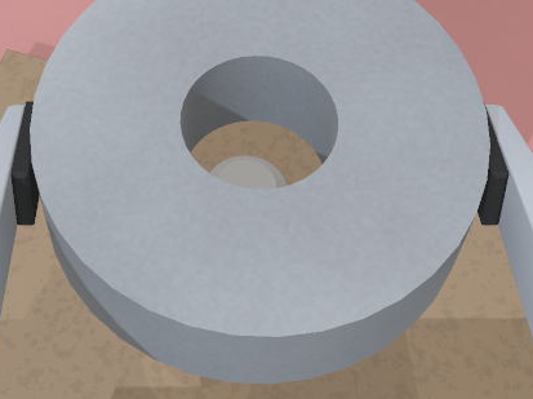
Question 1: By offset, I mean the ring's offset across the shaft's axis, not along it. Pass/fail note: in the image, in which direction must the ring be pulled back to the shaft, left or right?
Left
